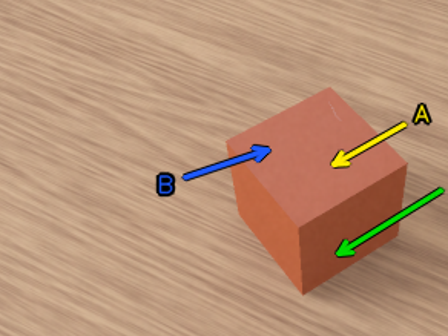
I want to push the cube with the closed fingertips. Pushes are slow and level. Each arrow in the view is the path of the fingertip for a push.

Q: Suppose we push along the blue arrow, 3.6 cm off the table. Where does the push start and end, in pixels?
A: From (185, 177) to (267, 150)

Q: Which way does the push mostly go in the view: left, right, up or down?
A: right

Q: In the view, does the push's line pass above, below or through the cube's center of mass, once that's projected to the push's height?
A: Above it

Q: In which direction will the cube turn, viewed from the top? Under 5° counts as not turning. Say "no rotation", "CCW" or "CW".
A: CW
